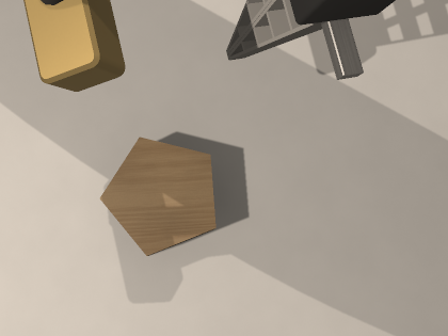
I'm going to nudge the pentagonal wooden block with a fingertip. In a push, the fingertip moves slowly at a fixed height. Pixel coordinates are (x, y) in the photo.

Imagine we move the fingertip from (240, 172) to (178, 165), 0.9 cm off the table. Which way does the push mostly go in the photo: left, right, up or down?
left

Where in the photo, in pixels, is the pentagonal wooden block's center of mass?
(163, 197)

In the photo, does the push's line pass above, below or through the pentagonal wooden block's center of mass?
Above it

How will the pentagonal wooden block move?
It slides, and turns counterclockwise by about 25° (seen from above).
